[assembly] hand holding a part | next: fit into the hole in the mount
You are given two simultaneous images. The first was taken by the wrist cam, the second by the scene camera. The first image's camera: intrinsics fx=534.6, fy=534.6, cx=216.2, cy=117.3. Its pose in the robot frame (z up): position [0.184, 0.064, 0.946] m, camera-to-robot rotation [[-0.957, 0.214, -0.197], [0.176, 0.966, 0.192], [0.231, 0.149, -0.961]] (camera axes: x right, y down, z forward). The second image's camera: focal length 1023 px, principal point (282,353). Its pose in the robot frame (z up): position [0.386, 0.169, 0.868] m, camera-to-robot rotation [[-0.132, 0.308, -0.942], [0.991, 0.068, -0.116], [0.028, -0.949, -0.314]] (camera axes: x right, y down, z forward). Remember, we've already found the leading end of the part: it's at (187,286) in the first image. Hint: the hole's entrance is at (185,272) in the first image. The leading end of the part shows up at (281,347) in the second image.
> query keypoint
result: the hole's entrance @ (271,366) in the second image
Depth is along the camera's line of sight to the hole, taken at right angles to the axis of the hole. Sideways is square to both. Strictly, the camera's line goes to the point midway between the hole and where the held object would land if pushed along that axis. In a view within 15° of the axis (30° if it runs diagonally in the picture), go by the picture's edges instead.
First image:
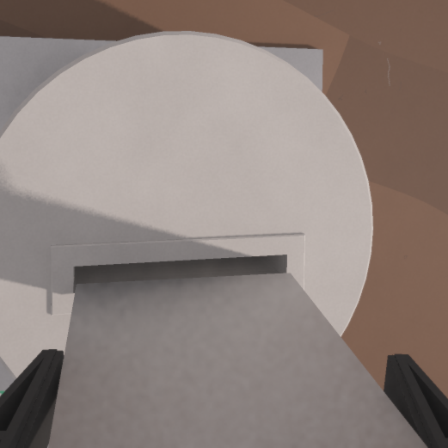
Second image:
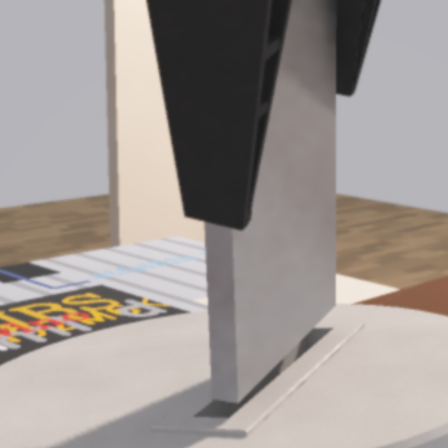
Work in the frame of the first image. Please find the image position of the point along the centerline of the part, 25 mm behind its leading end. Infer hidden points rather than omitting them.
(199,329)
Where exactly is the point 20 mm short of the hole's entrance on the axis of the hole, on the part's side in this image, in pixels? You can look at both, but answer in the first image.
(198,295)
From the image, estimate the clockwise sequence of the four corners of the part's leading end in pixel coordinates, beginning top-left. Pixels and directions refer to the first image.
(76,283), (290,272), (289,289), (76,302)
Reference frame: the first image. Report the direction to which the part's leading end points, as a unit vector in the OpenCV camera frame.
[-0.18, -0.12, 0.98]
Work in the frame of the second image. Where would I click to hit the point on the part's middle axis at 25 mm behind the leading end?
(279,237)
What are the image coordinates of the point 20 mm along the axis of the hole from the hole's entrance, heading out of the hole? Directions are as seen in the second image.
(263,279)
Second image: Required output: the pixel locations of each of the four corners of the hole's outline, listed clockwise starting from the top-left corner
(192,416), (304,327), (333,328), (229,418)
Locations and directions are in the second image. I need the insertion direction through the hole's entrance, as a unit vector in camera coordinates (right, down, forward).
[0.09, 0.96, 0.27]
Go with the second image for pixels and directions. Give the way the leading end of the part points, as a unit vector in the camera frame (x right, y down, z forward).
[0.02, 0.94, 0.35]
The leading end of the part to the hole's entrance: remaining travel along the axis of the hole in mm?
4.6 mm
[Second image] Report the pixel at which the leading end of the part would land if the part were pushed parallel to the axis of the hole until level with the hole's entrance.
(283,367)
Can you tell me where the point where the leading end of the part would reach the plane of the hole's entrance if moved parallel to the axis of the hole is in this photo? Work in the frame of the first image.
(184,281)
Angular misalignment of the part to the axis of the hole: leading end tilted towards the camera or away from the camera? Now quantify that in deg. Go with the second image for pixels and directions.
4.8° away
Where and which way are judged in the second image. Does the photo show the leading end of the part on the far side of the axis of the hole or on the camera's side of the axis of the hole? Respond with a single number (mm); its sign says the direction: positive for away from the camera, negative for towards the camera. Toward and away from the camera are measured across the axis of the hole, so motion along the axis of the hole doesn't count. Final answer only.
-1.3
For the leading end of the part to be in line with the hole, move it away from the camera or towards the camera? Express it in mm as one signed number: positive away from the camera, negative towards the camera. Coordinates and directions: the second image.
1.3
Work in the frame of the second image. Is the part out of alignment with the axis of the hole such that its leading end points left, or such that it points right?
left
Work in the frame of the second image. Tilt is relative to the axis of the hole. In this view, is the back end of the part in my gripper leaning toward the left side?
No
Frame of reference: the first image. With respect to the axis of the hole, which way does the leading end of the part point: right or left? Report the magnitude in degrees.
5.2° right
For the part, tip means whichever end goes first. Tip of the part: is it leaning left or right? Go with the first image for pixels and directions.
Right.
